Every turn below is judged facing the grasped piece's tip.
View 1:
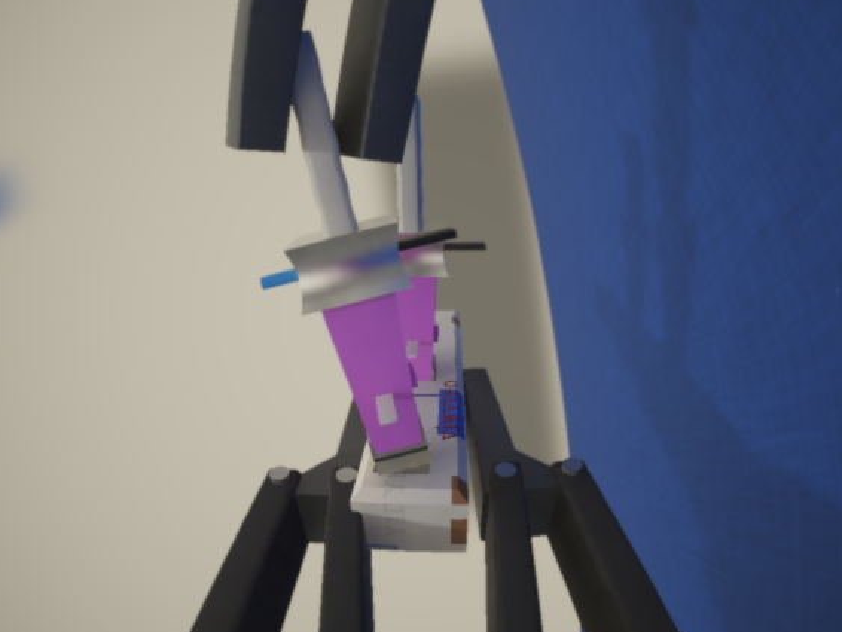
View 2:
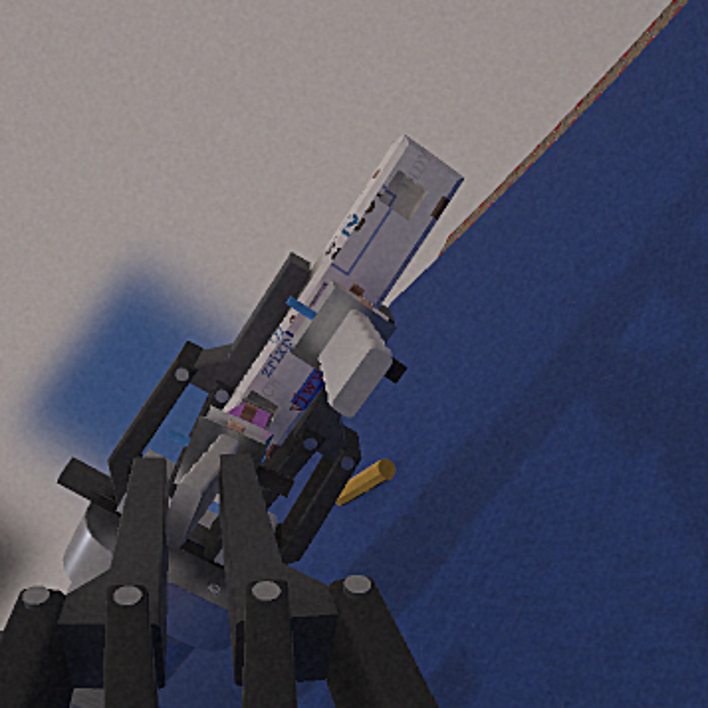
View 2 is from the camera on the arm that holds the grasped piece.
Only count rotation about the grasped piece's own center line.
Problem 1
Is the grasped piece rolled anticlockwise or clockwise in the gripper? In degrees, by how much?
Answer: Anticlockwise, 22.3°
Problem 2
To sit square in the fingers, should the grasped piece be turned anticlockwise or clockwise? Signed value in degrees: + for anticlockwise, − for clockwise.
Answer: -22.3
